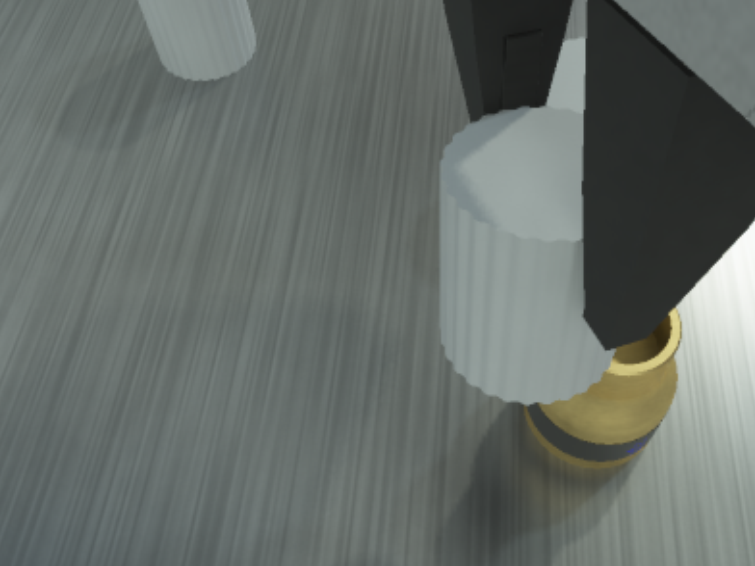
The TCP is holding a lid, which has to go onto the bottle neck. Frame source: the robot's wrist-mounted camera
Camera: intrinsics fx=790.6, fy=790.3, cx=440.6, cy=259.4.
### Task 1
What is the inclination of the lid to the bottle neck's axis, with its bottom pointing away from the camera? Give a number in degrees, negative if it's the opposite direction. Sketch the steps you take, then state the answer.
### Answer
If it were straight, the lid would be seen about 29° from end-on
It's seen about 40° from end-on
Its upper end leans 40 - 29 = 11° farther from the camera, so its bottom points closer to the camera
Answer: -11
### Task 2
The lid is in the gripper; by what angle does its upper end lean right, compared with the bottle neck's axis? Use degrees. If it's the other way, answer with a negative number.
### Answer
-4
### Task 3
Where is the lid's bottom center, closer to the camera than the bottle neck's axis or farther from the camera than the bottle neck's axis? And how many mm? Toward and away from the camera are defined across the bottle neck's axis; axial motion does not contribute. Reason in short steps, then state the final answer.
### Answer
Bottom at (527, 331), bottle neck at (622, 320)
Gap along the axis ≈ 9.5 mm
Pushed straight on, it lands at (521, 360)
Its miss has a component of 67.9 px closer to the camera
Scale that way ≈ 5.36 px/mm
Offset = 67.9 / 5.36 = 12.7 mm
Answer: closer, 12.7 mm
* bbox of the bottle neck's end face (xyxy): [563, 270, 682, 374]
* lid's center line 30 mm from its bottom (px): (546, 175)
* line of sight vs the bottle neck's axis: 32°
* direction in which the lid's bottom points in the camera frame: [0.00, 0.71, 0.71]
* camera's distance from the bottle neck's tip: 13.4 cm
